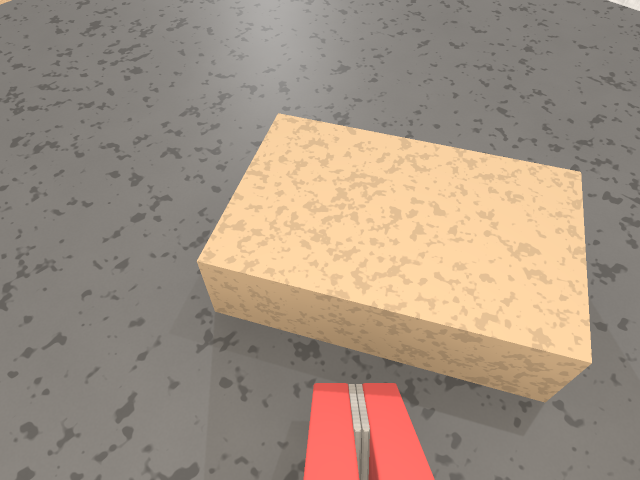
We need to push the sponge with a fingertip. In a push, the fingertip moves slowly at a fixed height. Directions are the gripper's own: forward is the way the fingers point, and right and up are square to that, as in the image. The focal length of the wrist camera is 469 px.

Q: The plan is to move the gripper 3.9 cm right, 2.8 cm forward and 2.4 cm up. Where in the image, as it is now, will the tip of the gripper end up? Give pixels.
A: (472, 299)

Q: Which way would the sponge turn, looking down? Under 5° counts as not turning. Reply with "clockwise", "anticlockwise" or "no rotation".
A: anticlockwise

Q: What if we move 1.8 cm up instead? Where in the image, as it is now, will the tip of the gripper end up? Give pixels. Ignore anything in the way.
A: (356, 356)

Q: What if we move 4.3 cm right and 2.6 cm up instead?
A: (519, 328)
